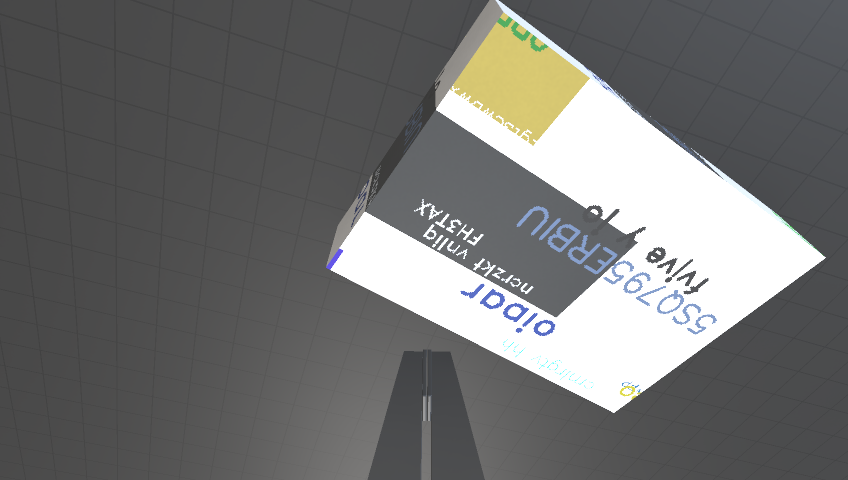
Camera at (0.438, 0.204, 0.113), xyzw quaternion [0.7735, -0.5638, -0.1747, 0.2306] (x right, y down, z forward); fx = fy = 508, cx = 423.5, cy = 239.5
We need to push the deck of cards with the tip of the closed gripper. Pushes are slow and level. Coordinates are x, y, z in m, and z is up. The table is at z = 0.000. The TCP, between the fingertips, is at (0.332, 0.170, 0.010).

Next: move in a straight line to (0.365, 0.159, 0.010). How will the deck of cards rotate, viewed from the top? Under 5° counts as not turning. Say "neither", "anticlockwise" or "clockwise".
neither
